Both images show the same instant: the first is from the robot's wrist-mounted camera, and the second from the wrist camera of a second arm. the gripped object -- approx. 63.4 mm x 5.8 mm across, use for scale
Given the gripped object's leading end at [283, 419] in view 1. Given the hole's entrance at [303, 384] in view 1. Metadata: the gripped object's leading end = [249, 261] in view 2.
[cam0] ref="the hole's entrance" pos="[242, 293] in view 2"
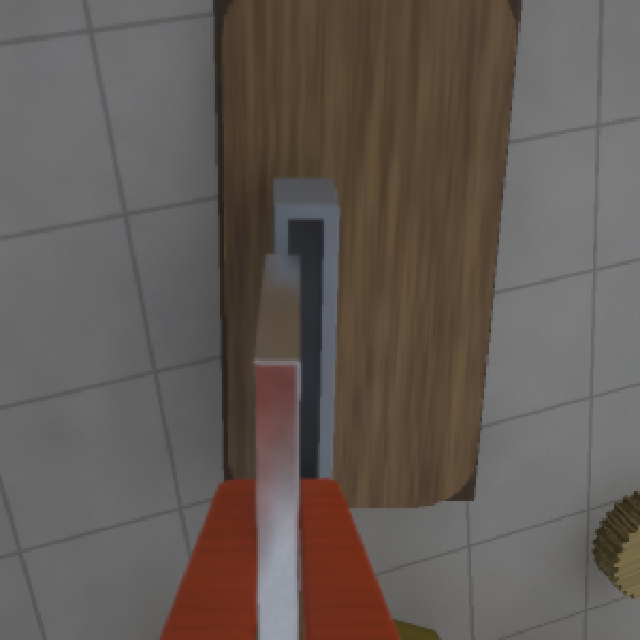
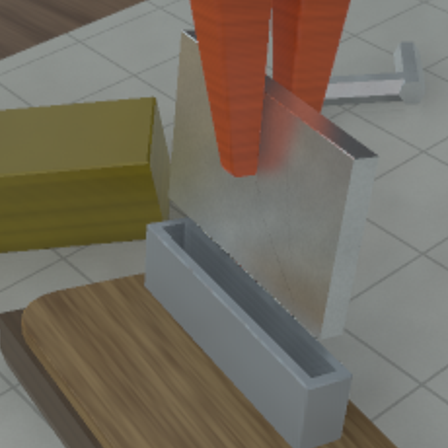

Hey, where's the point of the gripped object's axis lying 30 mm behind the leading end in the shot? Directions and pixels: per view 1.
[279, 523]
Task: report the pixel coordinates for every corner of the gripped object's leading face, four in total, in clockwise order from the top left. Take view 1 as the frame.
[265, 253], [300, 254], [298, 563], [268, 562]
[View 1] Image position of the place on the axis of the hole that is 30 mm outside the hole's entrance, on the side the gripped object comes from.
[309, 479]
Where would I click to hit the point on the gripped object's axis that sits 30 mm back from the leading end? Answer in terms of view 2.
[266, 133]
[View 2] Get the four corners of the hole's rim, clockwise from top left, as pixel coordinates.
[160, 227], [184, 222], [337, 370], [311, 378]
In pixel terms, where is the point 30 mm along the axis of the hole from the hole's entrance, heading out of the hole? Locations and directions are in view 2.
[256, 167]
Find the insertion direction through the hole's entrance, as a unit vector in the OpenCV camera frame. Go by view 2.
[-0.18, 0.78, 0.60]
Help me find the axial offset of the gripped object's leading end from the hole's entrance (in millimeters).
4.9 mm
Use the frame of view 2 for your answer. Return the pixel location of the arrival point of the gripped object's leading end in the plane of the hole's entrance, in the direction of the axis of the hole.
[247, 280]
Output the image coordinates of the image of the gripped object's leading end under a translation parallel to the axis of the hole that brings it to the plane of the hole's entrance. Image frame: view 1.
[282, 405]
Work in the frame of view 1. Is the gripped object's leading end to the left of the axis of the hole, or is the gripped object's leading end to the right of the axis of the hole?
left
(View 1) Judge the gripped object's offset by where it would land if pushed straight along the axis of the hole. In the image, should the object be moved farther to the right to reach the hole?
Yes
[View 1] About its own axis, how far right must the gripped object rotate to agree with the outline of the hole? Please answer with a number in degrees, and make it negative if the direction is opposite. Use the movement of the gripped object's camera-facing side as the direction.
0.4
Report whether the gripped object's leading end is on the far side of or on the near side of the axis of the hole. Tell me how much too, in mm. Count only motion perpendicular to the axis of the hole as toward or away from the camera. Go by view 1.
far side, 4.2 mm
